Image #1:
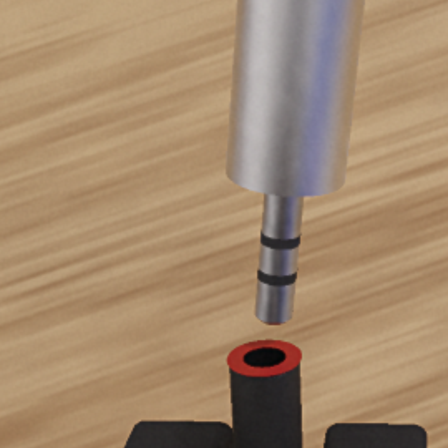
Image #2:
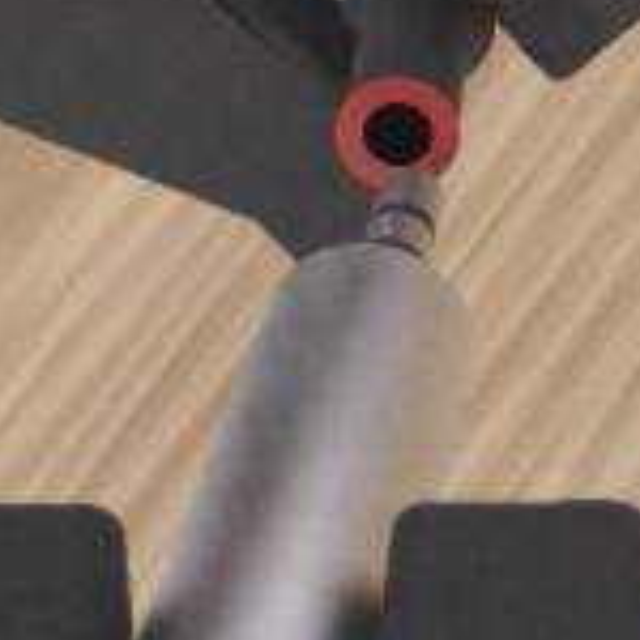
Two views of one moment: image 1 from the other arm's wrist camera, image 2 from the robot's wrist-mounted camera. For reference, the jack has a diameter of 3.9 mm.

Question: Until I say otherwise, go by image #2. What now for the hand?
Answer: Tilt the gripped audio plug's back end 5 deg to the right and 5 deg nearer to the camera, pivoting on its tip. Shift the gripped audio plug 1.4 mm to the left and 1.8 mm nearer to the camera. Then guide it straight in.

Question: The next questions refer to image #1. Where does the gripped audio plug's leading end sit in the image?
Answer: (273, 319)

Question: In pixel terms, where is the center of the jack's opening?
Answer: (264, 357)

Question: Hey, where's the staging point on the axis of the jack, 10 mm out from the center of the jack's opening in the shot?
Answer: (260, 255)

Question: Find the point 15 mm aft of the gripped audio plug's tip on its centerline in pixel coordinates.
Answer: (286, 164)

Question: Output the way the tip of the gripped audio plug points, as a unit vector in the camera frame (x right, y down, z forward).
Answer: [-0.13, 0.94, 0.33]

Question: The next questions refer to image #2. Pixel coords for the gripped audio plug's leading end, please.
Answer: (415, 190)

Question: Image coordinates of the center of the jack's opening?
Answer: (398, 134)

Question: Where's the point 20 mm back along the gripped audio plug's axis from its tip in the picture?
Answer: (347, 407)

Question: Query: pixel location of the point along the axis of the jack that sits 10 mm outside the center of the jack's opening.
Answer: (383, 217)

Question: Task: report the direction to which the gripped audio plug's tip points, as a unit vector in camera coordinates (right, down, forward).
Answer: [0.08, -0.42, 0.91]

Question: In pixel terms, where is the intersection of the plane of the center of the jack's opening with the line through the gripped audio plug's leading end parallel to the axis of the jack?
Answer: (418, 168)

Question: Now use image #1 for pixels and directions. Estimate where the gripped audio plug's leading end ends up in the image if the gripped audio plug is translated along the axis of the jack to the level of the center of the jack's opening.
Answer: (274, 346)
